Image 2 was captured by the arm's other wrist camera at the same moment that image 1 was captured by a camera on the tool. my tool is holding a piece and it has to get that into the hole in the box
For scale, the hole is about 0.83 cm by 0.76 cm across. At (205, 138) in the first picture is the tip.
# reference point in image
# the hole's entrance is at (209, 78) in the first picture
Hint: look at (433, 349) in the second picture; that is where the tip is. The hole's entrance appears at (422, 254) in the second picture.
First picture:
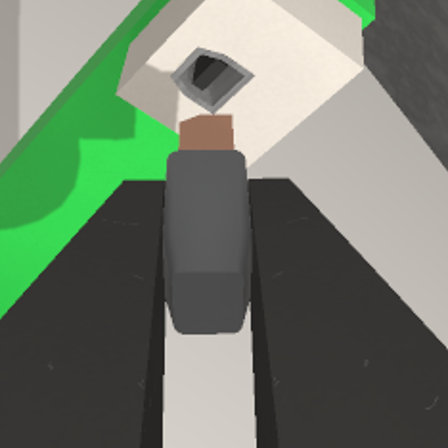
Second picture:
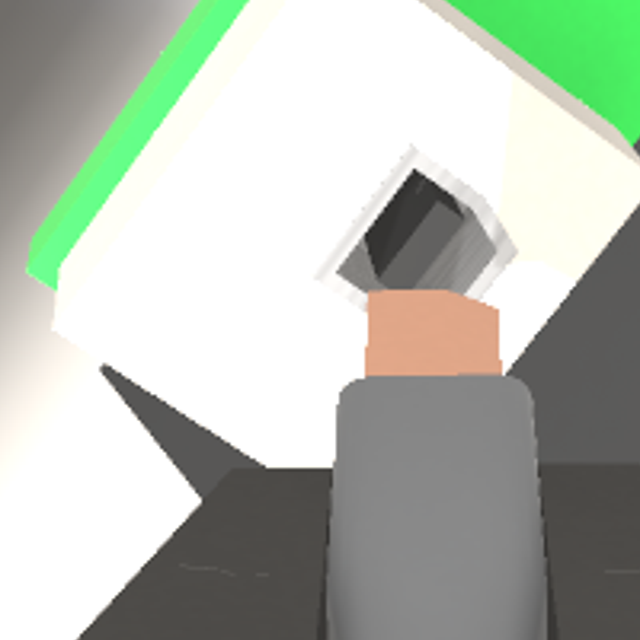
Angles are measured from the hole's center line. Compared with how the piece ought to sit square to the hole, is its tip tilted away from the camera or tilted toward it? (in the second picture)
Toward it

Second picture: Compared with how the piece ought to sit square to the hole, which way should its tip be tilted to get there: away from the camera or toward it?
Away from the camera

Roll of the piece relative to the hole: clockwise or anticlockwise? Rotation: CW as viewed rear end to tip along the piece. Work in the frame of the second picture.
anticlockwise

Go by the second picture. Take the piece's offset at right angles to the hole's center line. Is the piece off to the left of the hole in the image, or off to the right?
It's off to the left.

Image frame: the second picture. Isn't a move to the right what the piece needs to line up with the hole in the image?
Yes

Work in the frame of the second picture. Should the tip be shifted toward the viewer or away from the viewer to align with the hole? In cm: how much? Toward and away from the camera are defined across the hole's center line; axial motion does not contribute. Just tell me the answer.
0.07 cm toward

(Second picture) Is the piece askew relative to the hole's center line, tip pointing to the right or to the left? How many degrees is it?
9.5 degrees right

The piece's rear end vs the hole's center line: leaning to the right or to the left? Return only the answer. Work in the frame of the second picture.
left
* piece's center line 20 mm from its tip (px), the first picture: (207, 222)
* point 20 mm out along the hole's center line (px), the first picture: (194, 168)
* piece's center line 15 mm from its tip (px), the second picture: (435, 496)
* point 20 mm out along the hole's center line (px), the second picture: (463, 359)
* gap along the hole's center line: 1.50 cm
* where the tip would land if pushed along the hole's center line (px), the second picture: (406, 271)
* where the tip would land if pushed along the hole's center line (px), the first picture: (216, 73)
